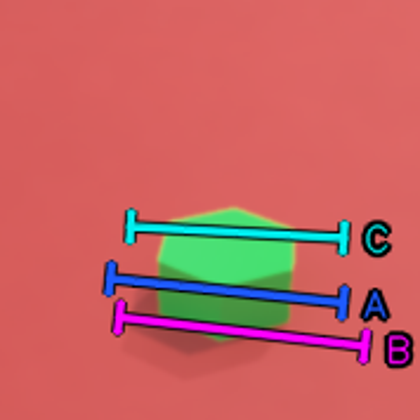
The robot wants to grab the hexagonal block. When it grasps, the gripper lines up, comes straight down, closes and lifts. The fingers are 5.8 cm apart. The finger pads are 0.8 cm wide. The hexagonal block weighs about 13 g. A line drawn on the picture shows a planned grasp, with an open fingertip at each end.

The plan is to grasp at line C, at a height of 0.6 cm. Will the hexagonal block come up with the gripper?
No
